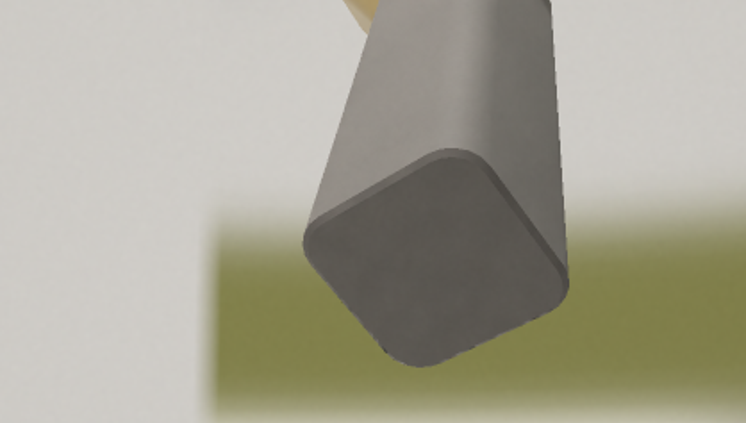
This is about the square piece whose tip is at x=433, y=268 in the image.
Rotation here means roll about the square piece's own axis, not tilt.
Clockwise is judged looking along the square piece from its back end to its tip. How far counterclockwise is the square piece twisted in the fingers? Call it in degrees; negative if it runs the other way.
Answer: -4
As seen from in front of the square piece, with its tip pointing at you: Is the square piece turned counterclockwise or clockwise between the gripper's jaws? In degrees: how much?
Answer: counterclockwise, 4 degrees
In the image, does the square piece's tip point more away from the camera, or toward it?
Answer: toward
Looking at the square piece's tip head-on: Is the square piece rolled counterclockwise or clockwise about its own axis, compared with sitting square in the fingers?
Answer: counterclockwise
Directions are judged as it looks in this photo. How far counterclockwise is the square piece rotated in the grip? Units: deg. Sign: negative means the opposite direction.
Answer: 4
